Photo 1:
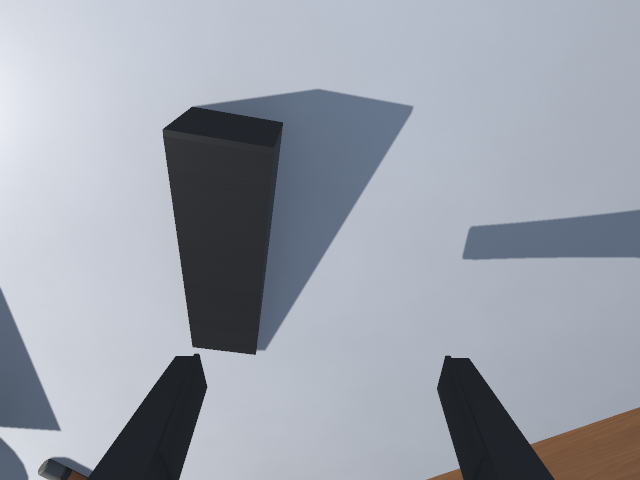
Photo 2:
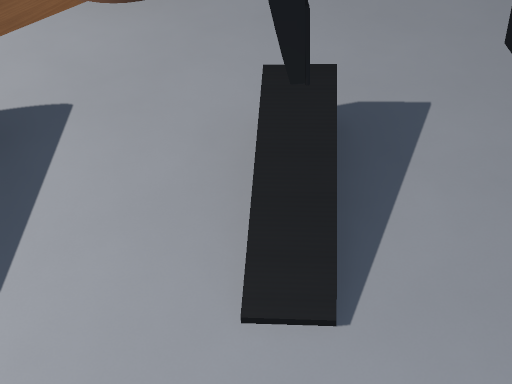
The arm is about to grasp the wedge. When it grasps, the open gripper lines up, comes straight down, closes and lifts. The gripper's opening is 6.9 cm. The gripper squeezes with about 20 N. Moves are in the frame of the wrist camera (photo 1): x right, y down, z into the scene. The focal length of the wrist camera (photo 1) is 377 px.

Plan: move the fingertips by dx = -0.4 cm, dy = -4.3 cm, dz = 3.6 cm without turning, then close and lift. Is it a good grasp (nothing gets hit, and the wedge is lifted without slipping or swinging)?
No

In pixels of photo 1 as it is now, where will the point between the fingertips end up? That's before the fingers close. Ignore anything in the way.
(310, 228)

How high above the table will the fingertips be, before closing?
0.7 cm

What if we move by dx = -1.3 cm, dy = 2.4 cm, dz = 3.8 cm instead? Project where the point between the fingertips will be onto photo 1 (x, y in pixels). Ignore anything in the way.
(289, 399)

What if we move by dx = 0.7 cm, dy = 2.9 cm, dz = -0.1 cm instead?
(344, 474)

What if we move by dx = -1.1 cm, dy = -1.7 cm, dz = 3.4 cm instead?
(291, 294)

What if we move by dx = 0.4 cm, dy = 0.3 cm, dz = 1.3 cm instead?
(335, 367)

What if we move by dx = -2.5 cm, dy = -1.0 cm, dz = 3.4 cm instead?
(256, 313)

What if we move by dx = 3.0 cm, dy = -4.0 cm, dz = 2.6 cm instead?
(405, 235)

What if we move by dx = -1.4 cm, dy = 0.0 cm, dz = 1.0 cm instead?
(278, 360)

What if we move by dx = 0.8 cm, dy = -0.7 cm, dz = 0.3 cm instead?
(349, 344)
